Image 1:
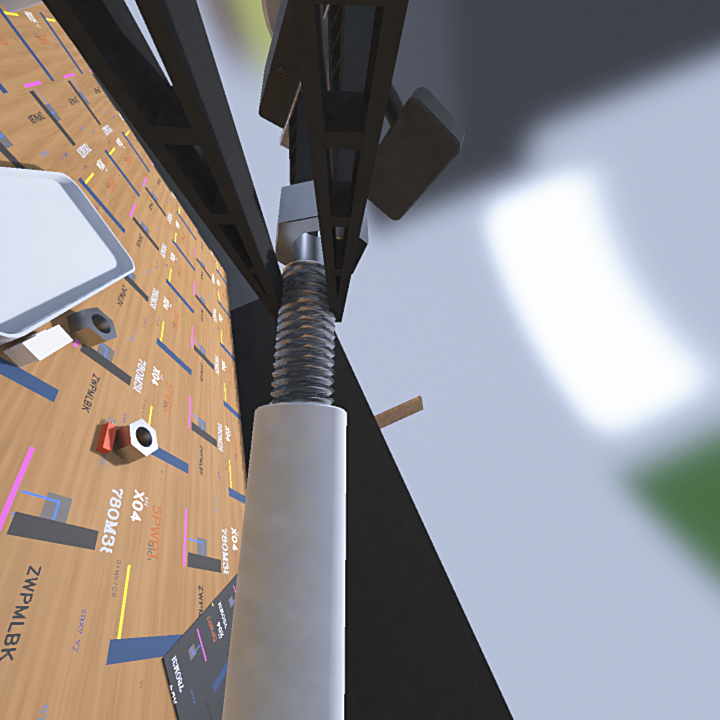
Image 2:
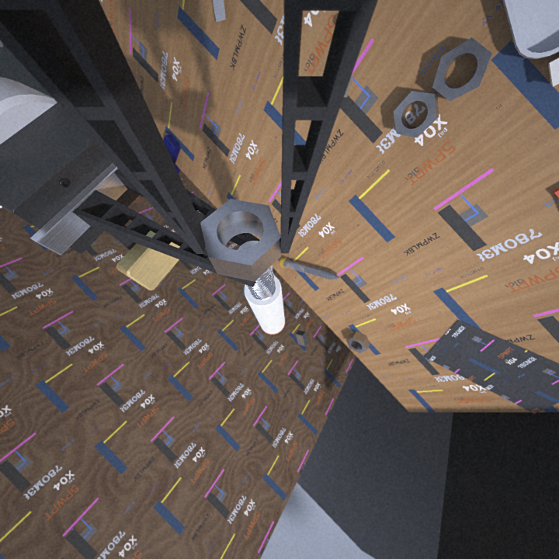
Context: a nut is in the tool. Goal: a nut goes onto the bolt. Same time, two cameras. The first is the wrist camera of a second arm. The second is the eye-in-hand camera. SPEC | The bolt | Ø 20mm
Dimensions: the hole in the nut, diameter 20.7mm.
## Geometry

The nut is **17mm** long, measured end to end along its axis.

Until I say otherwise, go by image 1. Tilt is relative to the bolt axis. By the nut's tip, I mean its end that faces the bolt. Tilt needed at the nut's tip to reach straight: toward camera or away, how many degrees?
Away, 3°
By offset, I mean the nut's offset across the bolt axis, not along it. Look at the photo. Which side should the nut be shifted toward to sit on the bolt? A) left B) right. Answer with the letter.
A
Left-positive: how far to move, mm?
3.5 mm
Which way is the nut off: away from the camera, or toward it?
toward
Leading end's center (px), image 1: (320, 251)
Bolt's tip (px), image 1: (309, 275)
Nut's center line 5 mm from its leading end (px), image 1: (320, 241)
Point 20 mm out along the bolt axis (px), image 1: (311, 231)
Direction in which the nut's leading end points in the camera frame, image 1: [0.03, 0.93, -0.37]
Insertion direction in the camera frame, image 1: [0.01, 0.94, -0.33]
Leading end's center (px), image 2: (245, 249)
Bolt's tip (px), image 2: (252, 254)
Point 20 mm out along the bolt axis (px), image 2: (246, 233)
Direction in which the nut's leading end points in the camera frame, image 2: [0.00, 0.41, 0.91]
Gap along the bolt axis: 10.1 mm
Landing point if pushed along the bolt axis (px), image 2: (248, 259)
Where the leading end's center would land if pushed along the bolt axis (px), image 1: (319, 274)
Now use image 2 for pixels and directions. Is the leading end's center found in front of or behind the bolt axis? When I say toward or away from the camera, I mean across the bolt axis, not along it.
In front
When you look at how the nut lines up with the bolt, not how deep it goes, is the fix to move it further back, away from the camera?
Yes
